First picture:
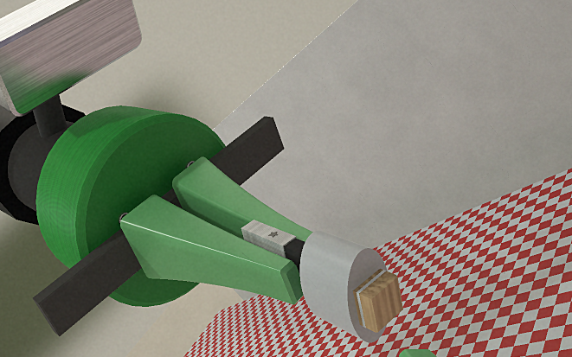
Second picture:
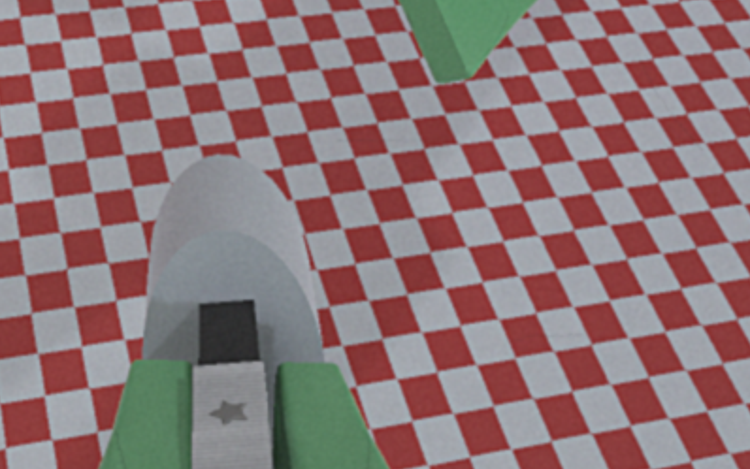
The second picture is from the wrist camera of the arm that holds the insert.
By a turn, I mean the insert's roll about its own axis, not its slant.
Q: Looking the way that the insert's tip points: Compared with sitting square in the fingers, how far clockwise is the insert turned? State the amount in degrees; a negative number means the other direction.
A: -7

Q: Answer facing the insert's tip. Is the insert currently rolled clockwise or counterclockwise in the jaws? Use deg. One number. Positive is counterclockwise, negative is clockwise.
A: -7

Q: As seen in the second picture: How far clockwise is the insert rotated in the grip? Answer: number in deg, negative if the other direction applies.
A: -7

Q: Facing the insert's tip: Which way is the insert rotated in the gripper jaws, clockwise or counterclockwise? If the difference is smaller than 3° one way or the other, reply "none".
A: Clockwise
